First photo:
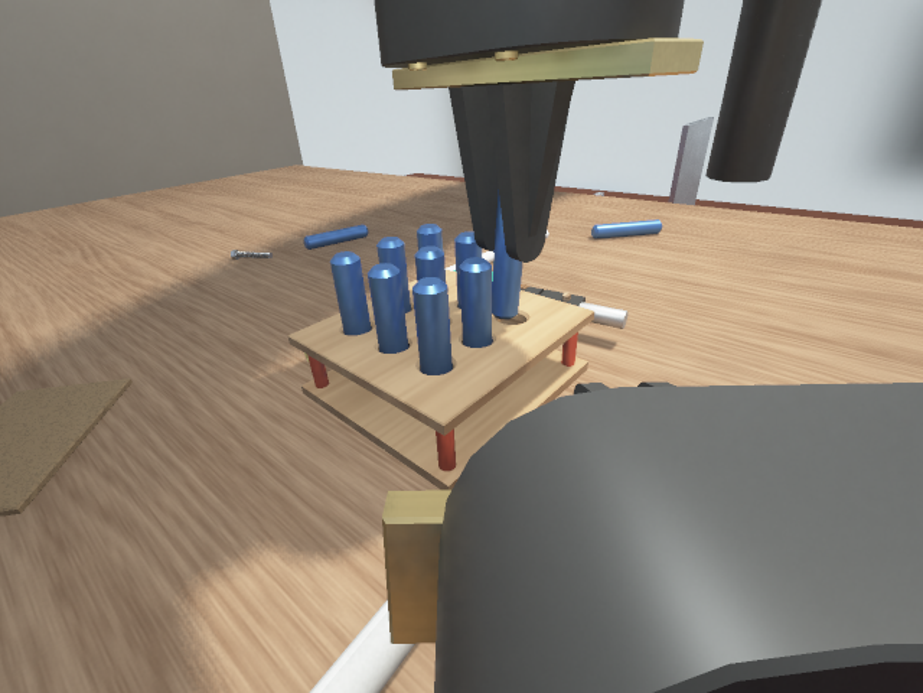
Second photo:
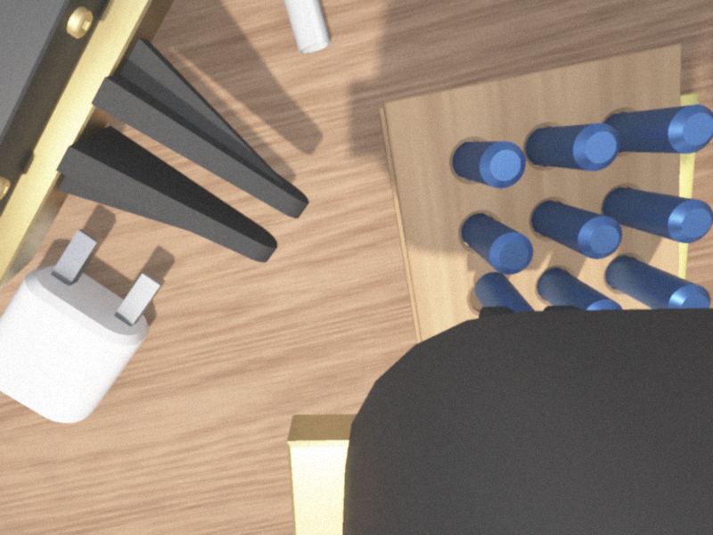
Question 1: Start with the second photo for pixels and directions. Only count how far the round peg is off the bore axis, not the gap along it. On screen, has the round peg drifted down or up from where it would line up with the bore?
Up

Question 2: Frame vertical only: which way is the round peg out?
Toward the top

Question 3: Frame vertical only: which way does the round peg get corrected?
Toward the bottom

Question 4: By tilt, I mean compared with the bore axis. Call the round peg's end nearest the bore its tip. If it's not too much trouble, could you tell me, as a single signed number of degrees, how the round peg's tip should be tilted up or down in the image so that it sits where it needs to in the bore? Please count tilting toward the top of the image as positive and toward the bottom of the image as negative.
-7°

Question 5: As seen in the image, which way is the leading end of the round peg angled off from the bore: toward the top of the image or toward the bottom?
top

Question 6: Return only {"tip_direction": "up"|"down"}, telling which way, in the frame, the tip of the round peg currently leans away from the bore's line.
{"tip_direction": "up"}
